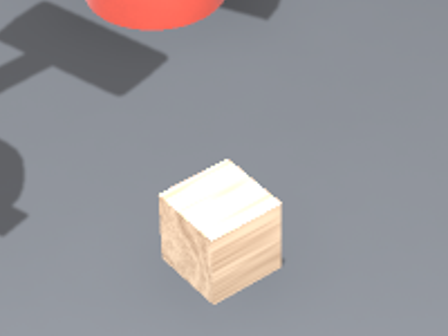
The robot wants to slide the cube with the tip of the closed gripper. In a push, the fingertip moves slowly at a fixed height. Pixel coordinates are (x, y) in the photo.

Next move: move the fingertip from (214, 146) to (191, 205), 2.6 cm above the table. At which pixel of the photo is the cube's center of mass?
(220, 231)

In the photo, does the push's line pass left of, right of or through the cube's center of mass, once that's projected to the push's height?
Left of it

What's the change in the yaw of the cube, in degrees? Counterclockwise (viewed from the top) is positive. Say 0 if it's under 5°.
15
